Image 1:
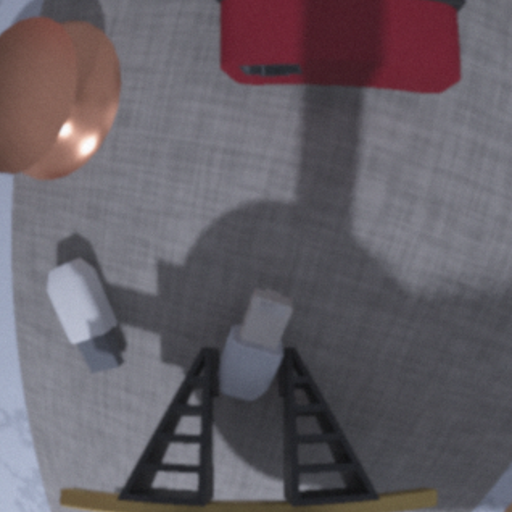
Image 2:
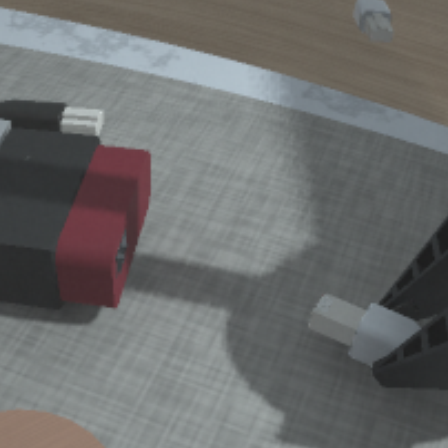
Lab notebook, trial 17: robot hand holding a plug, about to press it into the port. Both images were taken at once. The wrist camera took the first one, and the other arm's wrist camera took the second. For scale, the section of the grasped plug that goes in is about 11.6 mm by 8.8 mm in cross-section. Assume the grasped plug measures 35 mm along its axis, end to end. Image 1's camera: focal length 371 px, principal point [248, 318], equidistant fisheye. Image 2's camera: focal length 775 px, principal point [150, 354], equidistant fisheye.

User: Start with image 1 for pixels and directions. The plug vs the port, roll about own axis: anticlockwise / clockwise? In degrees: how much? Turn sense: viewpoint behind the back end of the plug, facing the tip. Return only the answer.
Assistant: 12 deg clockwise

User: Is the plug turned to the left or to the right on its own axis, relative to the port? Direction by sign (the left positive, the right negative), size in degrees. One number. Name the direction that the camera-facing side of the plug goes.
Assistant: -12

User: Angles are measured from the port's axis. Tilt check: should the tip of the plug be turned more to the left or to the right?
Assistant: left

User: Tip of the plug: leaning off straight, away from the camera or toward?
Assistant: Toward

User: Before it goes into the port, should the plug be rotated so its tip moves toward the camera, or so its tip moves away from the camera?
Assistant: It should be rotated so its tip moves away from the camera.

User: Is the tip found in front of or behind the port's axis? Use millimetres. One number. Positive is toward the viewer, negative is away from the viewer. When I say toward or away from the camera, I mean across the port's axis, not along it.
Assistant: -12

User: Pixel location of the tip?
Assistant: [274, 297]

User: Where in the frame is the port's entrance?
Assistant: [271, 69]

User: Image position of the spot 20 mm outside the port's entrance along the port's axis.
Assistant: [271, 148]

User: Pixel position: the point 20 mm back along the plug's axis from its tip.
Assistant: [252, 352]

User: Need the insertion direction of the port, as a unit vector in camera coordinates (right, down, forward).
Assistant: [0.00, -0.92, -0.38]

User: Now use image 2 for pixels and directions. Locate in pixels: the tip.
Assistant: [316, 309]

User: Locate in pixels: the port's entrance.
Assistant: [121, 251]

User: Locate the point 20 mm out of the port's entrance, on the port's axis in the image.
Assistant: [185, 261]

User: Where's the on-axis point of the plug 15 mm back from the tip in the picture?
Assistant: [359, 328]

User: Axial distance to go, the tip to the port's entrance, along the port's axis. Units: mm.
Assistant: 62 mm

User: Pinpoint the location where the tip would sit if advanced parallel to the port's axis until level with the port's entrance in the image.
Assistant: [122, 280]

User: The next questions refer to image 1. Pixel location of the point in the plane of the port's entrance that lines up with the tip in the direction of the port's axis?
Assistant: [277, 81]

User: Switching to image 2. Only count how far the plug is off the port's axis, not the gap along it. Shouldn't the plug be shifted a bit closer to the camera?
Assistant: Yes

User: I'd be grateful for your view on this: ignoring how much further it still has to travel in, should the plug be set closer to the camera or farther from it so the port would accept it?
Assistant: closer
